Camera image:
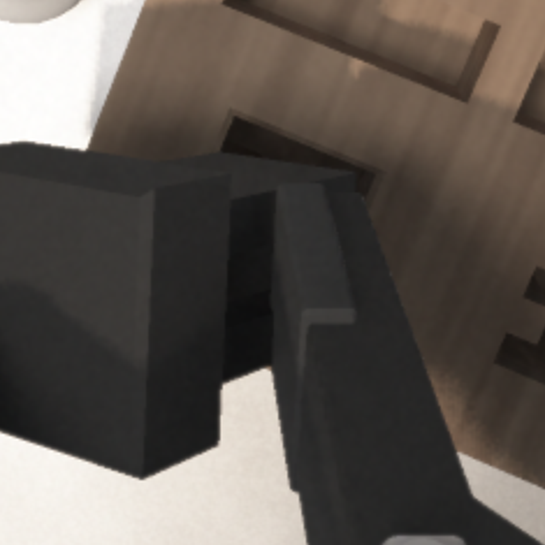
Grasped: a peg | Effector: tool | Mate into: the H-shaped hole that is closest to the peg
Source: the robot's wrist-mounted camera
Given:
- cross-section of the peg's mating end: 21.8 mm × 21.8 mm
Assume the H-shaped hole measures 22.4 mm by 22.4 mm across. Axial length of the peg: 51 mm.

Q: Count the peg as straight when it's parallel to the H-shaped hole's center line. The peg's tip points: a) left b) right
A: b
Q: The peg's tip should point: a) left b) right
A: a
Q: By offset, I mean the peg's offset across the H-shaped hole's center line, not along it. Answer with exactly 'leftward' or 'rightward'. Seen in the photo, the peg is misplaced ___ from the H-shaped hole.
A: rightward
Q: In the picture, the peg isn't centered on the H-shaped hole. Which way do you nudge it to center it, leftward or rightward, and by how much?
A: Leftward, 1.3 mm
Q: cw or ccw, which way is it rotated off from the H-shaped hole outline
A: ccw
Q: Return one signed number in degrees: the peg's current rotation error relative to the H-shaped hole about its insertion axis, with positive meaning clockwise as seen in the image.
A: -20.0
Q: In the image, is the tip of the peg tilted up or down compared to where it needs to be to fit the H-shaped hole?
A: down
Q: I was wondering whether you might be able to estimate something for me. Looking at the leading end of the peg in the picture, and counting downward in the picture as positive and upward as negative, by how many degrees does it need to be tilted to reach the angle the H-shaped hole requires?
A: -2.5°
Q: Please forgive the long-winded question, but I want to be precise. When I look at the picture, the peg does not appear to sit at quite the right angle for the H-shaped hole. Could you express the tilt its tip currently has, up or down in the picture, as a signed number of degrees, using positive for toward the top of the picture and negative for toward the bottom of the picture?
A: -2.5°
